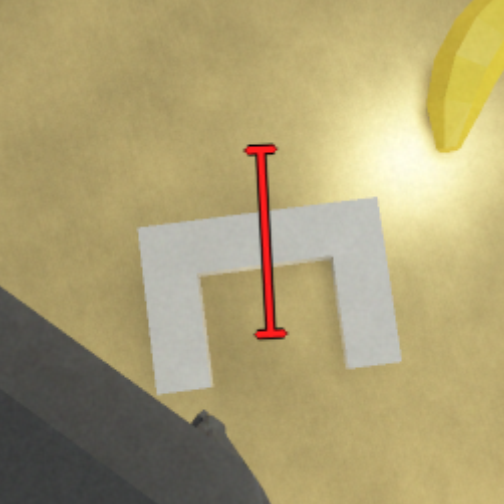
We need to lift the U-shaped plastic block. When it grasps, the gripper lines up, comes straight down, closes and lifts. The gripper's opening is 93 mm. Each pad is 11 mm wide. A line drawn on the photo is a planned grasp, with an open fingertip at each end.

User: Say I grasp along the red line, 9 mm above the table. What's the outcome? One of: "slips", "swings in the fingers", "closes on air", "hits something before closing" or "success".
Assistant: success
